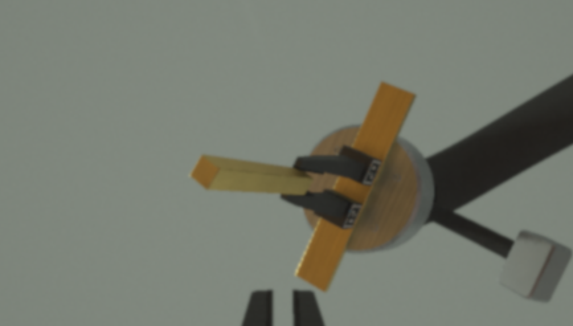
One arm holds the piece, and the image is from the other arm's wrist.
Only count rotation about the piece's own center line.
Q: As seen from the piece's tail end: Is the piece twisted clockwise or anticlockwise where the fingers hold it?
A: Anticlockwise

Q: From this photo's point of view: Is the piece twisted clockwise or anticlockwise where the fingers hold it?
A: Clockwise
